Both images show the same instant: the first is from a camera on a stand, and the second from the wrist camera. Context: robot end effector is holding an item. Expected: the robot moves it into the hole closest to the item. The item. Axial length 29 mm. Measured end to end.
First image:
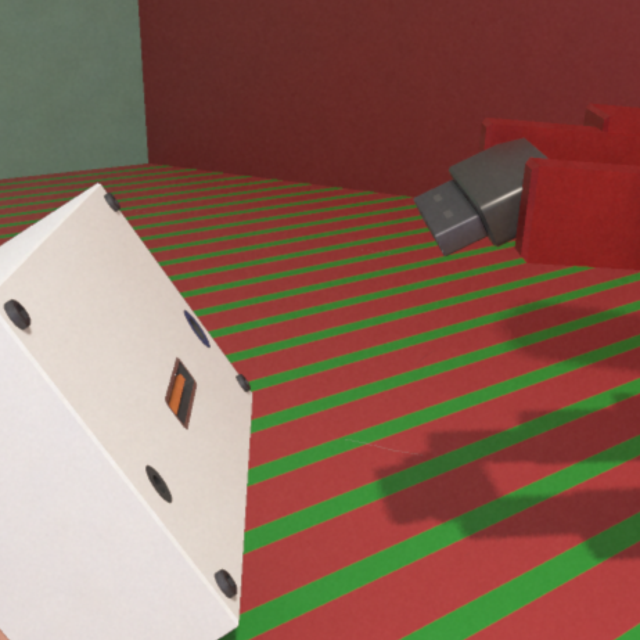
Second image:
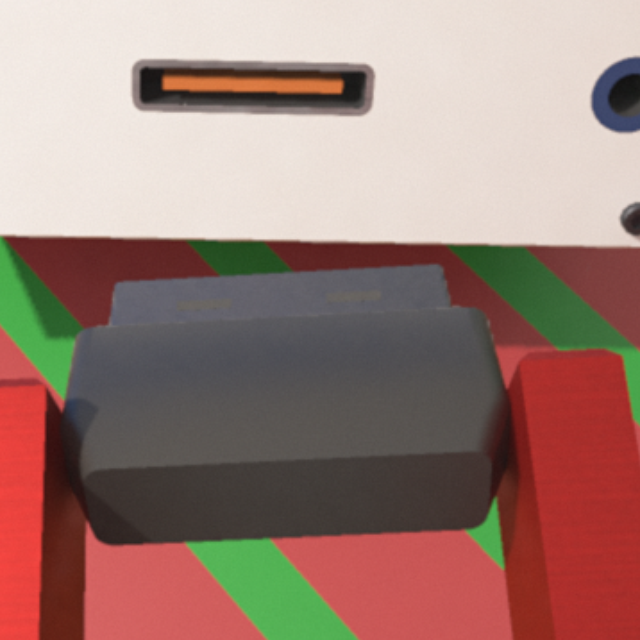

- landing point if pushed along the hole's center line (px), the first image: (179,387)

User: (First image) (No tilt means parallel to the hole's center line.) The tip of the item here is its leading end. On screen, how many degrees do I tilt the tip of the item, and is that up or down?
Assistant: 7°, down

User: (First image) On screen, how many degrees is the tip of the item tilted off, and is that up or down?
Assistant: 7°, up
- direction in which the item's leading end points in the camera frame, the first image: [-0.90, 0.44, -0.03]

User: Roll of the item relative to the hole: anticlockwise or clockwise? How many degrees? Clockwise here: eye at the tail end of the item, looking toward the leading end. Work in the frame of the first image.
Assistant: anticlockwise, 5 deg

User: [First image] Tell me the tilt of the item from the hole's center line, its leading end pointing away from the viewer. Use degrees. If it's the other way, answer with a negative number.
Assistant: -1
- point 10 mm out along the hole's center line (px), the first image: (220,366)
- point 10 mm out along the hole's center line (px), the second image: (254,112)
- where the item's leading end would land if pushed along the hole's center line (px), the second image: (261,82)
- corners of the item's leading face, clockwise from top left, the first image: (412,197), (434,235), (445,257), (422,218)
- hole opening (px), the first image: (181,391)
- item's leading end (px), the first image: (427,226)
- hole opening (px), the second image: (252,87)
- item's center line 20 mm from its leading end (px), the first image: (511,186)
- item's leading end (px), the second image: (278,293)
